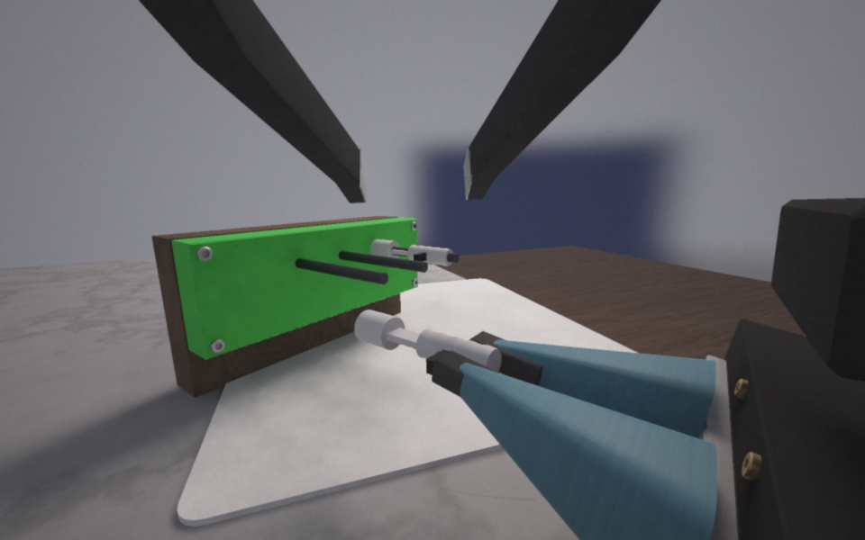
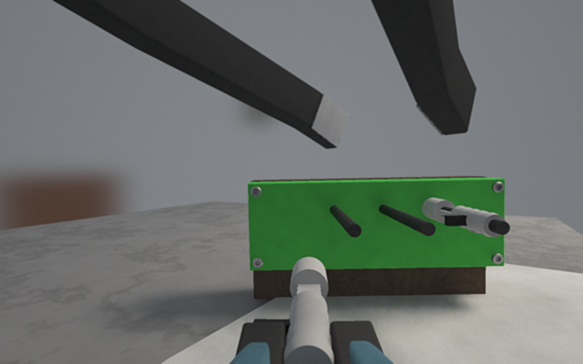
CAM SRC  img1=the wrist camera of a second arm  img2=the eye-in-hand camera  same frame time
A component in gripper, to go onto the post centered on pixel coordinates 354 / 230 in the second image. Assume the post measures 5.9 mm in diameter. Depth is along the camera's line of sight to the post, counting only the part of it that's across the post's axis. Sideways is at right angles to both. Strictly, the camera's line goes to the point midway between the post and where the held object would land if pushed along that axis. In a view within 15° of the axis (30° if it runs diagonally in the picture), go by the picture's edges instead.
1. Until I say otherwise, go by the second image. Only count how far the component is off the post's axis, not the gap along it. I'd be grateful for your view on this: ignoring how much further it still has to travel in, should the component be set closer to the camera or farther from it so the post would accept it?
closer
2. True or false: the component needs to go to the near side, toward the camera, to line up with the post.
True
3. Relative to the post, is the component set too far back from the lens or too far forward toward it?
Too far back from the lens, 6 mm.
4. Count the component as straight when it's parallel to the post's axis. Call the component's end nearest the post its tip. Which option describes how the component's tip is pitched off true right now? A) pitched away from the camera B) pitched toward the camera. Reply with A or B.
A
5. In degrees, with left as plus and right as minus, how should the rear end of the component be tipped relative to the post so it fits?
-2°
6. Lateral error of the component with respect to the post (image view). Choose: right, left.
Left
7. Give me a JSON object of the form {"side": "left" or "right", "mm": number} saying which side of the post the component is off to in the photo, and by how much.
{"side": "left", "mm": 25}
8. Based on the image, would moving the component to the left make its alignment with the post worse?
Yes
